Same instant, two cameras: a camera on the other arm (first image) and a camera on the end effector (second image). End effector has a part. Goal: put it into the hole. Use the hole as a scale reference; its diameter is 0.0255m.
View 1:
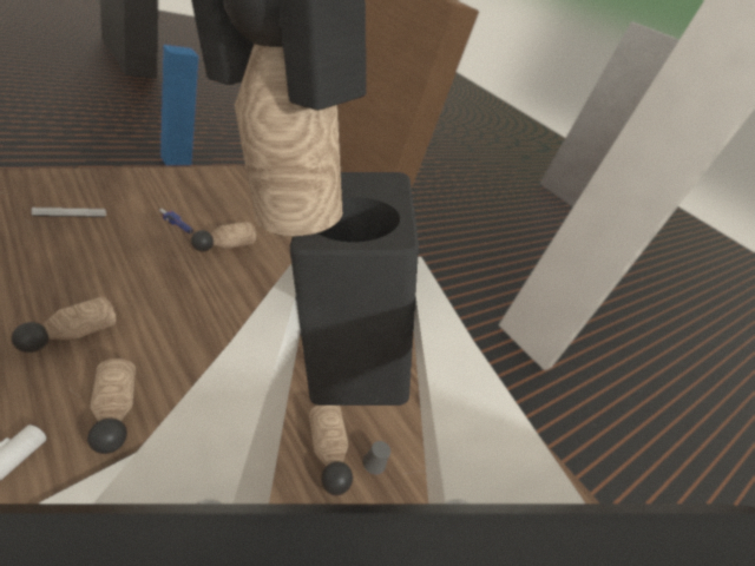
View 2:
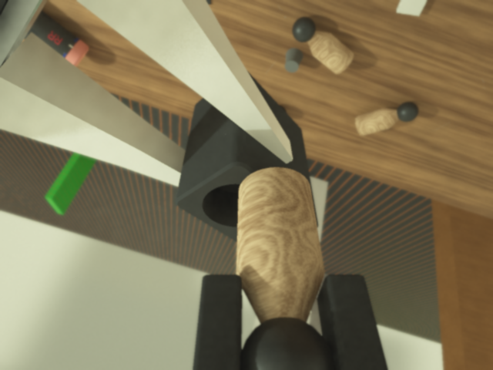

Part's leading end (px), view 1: [299, 214]
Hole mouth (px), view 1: [354, 218]
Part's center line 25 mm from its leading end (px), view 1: [289, 126]
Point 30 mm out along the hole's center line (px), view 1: [351, 108]
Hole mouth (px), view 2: [237, 207]
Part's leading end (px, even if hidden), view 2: [274, 191]
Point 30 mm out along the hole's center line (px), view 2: [234, 285]
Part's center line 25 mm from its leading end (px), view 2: [278, 256]
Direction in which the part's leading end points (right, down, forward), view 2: [0.01, -0.74, 0.67]
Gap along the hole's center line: 0.02 cm
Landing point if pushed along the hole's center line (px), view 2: [274, 191]
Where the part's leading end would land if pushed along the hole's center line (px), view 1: [299, 215]

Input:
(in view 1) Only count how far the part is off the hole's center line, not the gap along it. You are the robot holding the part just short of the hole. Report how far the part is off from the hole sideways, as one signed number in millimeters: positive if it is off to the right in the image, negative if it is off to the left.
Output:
-15.5 mm

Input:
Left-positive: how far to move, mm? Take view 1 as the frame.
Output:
-15.5 mm

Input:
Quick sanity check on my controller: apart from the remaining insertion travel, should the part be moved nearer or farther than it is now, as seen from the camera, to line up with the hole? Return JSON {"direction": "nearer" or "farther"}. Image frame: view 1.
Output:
{"direction": "nearer"}

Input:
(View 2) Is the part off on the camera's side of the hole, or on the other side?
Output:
the camera's side
